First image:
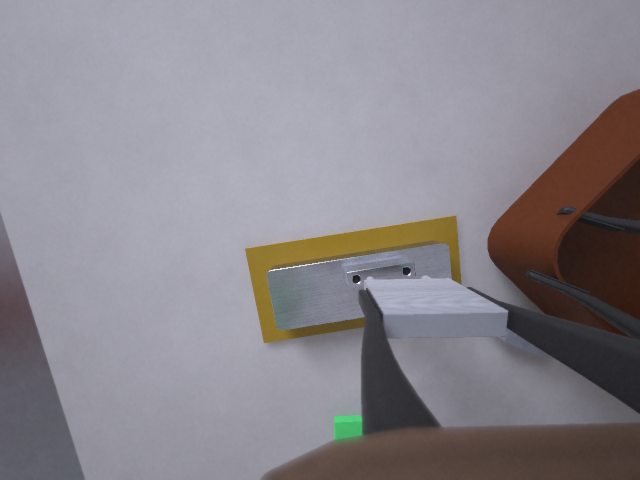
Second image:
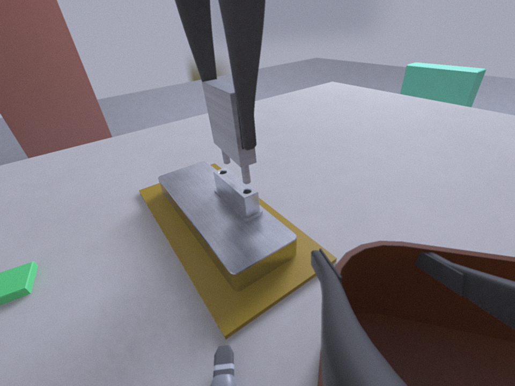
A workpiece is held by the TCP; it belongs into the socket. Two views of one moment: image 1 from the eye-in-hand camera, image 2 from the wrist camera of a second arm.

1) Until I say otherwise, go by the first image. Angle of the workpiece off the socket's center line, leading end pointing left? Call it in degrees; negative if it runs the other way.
-2
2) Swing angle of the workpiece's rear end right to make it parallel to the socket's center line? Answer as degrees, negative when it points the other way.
2
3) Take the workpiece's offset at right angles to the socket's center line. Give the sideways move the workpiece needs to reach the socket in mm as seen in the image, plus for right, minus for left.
-6.5 mm
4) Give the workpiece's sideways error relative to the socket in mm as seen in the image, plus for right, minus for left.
+6.5 mm
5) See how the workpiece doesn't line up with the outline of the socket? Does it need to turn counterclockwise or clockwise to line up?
counterclockwise
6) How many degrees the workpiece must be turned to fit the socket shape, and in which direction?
7° counterclockwise
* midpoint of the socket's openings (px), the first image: (381,275)
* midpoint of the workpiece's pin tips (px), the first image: (397,279)
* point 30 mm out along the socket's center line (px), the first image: (398,291)
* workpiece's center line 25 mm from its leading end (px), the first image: (413,295)
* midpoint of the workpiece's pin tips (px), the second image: (236,172)
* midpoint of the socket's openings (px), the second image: (234,181)
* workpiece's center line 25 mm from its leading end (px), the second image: (230,136)
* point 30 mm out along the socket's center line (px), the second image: (228,141)
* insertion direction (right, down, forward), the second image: [0.07, 0.82, 0.57]
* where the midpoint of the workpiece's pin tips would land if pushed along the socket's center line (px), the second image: (238,185)
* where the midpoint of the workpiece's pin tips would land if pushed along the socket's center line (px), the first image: (391,274)
